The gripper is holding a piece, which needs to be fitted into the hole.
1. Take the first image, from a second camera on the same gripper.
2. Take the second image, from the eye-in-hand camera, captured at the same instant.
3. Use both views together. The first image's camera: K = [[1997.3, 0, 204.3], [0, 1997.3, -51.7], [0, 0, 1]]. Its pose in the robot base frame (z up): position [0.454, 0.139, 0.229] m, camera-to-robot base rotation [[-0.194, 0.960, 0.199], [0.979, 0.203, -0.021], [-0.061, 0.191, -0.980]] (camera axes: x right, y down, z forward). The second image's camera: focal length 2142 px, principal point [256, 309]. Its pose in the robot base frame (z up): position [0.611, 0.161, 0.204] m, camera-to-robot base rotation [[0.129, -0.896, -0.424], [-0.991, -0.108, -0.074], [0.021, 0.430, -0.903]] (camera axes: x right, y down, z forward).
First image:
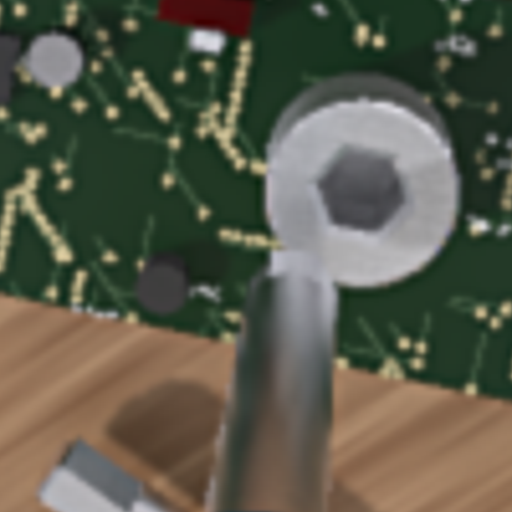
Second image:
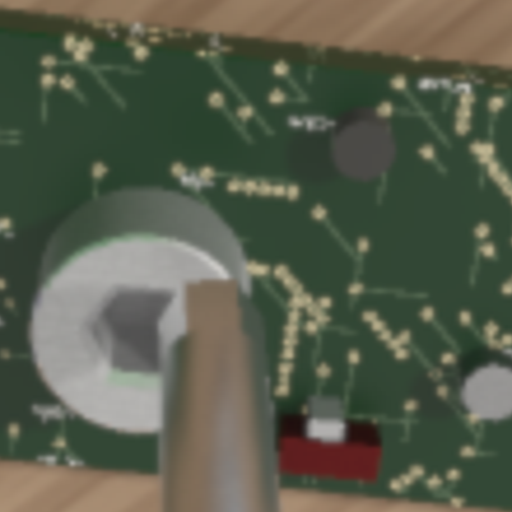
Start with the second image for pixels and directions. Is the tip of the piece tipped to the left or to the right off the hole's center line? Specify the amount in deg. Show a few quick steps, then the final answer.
Tip at [211, 316]
20 mm back along its center line: [217, 434]
If it were straight, that would be at [211, 422]
The difference has a component of 6.1 px to the right
At about 12.23 px/mm, that's 6.1 / 12.23 = 0.5 mm
Its rear end leans asin(0.5 / 20) = 1° that way, so its tip points to the left
Final answer: Left, 1 degree
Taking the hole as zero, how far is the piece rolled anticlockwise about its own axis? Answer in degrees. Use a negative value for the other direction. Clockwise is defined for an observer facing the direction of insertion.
8
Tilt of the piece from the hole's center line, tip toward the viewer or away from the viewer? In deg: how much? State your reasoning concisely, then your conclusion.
Tip at [211, 316]
20 mm back along its center line: [217, 434]
If it were straight, that would be at [211, 422]
The difference has a component of 11.8 px away from the viewer
At about 10.75 px/mm, that's 11.8 / 10.75 = 1.1 mm
Its rear end leans asin(1.1 / 20) = 3° that way, so its tip points toward the viewer
Final answer: Toward, 3 degrees
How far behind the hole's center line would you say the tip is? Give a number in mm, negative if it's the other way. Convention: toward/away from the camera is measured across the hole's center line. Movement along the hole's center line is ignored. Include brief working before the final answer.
The second image: tip at [211, 316], hole at [140, 337]
The first image: tip at [293, 287], hole at [361, 195]
Let g be the gap along the axis, d the offset away from the second image's camera, and s the offset to the right in the second image
s ≈ 6.5 mm
In the second image it looks -2.3 mm out along the axis: 0.44 g + 0.9 d - 0.03 s = -2.3
In the first image it looks 9.2 mm out along the axis: 0.31 g - 0.94 d - 0.17 s = 9.2
Solving: g = 10.5 mm, d = -7.5 mm
Final answer: -7.5
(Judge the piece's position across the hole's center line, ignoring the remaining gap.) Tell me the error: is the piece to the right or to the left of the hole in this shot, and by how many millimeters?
To the right, 6.5 millimeters
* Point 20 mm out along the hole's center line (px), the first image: [365, 258]
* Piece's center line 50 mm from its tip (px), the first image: [271, 475]
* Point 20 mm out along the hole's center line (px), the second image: [134, 438]
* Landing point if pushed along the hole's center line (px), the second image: [210, 268]
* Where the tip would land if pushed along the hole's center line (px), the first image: [294, 253]
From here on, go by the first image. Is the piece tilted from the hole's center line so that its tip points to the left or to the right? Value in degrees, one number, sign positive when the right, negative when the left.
1
